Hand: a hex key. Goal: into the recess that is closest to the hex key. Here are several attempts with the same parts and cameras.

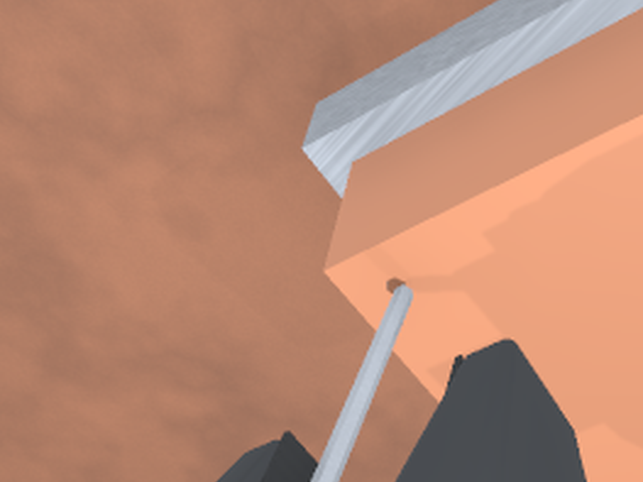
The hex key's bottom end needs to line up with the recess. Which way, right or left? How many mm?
left, 2 mm

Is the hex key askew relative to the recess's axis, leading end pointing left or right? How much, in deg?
right, 7°

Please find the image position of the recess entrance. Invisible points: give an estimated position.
(396, 286)

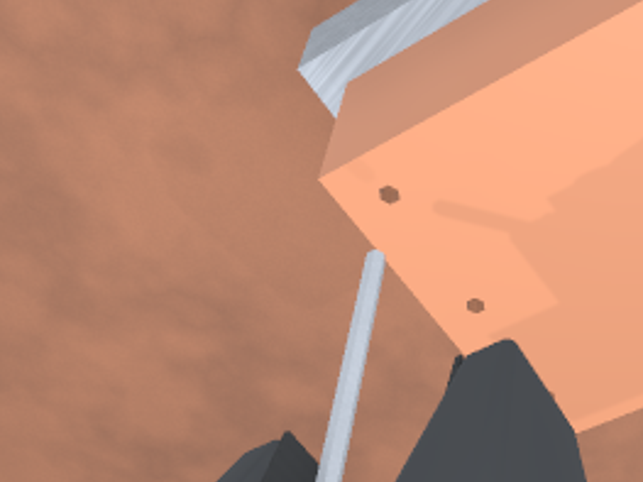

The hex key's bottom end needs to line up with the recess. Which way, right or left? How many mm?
0 mm

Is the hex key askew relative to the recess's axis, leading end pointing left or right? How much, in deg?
0°

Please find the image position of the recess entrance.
(389, 194)
